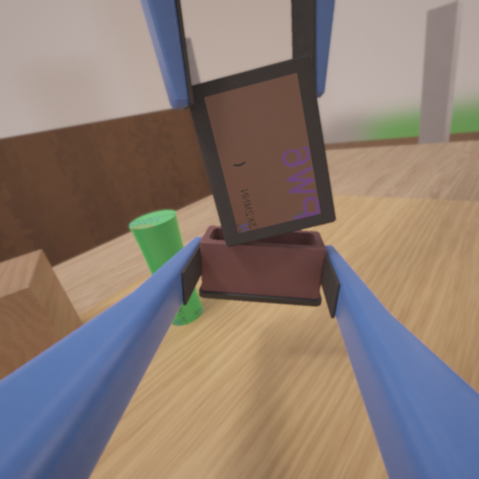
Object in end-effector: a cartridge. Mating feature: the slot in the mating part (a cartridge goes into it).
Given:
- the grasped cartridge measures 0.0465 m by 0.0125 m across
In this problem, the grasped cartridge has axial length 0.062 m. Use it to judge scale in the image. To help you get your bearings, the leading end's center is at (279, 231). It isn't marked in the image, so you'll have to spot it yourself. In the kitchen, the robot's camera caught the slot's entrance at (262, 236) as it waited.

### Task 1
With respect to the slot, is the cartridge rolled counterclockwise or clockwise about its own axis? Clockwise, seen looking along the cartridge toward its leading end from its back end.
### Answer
counterclockwise
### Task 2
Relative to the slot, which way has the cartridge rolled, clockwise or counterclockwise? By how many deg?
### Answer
8 degrees counterclockwise
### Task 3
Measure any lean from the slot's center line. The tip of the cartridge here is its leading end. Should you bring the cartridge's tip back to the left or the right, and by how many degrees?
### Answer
The left, 16°
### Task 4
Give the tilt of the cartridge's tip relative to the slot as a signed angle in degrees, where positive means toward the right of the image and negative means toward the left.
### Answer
+16°
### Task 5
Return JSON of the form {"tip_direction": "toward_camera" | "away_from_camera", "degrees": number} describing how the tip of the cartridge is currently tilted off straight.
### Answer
{"tip_direction": "toward_camera", "degrees": 6}
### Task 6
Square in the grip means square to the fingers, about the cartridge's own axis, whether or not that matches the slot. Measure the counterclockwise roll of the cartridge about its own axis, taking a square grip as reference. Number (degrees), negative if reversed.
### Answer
-19
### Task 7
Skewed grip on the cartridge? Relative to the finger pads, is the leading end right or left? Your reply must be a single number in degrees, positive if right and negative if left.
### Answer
+6
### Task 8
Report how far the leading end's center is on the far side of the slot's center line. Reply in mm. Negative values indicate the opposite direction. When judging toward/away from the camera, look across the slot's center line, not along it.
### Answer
-9.2
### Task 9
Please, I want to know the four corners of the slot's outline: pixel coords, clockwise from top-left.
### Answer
(214, 227), (313, 233), (318, 245), (207, 239)
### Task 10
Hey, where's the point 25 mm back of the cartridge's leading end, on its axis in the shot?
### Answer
(266, 173)
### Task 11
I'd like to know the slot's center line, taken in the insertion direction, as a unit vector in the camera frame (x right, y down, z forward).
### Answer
[-0.02, 0.92, 0.40]
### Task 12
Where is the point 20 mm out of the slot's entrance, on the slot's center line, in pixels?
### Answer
(264, 194)
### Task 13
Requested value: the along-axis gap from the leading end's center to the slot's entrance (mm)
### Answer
6.4
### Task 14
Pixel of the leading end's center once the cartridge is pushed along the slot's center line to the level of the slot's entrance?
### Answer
(278, 245)
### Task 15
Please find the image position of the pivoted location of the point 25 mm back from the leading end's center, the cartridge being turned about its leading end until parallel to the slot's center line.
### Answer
(284, 172)
